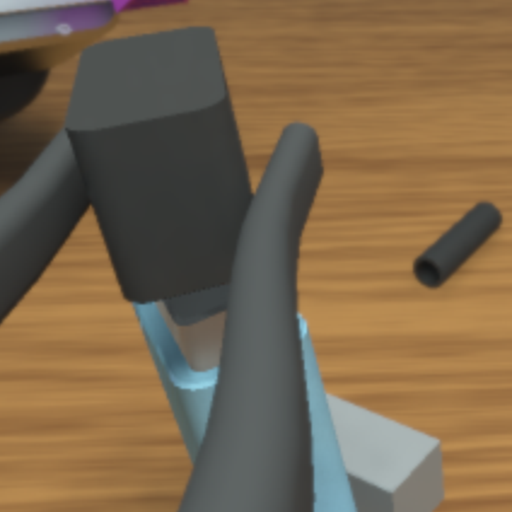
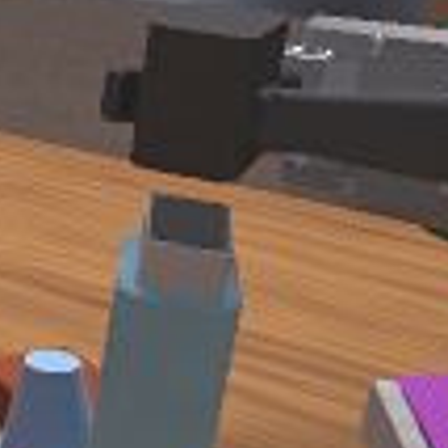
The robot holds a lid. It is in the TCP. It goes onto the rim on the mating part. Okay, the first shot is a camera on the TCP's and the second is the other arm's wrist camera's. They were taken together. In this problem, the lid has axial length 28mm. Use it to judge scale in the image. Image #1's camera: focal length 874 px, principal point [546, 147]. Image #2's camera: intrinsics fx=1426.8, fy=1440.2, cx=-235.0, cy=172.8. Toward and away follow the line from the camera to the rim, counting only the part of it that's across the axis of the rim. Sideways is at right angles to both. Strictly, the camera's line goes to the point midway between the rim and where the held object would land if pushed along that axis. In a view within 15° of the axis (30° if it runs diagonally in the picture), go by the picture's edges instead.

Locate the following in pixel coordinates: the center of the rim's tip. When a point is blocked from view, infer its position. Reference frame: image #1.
[199, 262]
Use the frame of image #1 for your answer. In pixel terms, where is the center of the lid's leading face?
[192, 228]
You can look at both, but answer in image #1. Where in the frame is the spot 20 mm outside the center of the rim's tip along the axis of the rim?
[167, 163]
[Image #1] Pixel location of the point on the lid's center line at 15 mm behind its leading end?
[169, 146]
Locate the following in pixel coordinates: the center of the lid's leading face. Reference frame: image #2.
[200, 155]
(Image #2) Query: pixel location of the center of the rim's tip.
[188, 222]
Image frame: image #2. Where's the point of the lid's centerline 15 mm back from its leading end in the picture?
[212, 82]
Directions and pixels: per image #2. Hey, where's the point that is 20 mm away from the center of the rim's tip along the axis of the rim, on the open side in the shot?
[206, 123]
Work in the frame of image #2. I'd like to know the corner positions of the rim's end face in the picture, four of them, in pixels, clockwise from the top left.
[147, 191], [228, 204], [234, 257], [143, 241]
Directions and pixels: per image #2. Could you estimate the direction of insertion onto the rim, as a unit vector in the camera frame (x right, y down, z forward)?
[-0.09, 0.95, 0.29]
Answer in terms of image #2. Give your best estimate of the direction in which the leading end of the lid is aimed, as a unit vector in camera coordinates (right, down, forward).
[-0.07, 0.96, 0.28]
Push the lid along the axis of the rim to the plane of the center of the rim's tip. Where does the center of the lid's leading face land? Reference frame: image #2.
[190, 210]
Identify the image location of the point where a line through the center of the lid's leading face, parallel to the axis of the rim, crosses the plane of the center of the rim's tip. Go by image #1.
[211, 285]
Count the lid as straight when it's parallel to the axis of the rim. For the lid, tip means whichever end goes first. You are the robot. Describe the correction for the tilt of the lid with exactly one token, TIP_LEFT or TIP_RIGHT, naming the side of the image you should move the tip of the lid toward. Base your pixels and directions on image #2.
TIP_LEFT
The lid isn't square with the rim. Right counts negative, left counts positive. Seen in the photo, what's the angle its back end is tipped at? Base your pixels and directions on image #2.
2°
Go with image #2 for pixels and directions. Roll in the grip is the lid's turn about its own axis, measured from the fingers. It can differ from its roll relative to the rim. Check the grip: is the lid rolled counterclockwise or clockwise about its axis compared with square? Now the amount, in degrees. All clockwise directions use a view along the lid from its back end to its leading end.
counterclockwise, 22°
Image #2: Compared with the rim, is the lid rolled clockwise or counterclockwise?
clockwise
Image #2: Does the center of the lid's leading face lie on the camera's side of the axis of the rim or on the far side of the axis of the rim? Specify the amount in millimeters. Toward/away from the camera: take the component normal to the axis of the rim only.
far side, 8.7 mm
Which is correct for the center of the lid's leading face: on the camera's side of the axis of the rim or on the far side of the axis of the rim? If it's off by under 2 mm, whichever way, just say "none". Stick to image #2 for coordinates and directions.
far side
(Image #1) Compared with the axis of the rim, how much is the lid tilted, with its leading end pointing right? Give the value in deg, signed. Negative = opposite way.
-2
